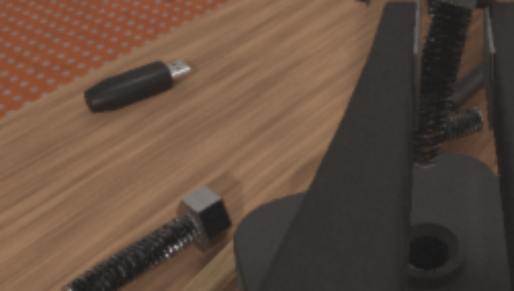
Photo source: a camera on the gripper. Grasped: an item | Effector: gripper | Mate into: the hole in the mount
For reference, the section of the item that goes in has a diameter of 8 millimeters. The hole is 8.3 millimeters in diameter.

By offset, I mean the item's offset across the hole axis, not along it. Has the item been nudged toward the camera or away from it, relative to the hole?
Away from it

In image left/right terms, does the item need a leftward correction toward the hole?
No

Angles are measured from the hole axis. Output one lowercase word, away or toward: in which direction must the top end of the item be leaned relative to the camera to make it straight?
toward

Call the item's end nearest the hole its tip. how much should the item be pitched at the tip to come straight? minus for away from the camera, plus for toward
-18°

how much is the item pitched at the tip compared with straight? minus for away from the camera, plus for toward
+18°

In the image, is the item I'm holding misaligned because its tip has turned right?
No

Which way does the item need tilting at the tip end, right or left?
Right

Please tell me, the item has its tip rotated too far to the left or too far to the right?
Too far to the left.
